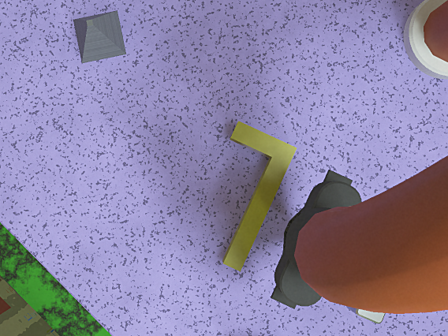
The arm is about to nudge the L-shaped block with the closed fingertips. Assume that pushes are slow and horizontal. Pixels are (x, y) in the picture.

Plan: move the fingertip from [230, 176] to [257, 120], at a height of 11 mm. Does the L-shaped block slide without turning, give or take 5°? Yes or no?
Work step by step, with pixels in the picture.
In the picture, it goes mostly up.
The center of mass is at [257, 188].
The push's line passes left of the center of mass.
Pushing up, left of the center of mass, turns it clockwise.
Answer: No
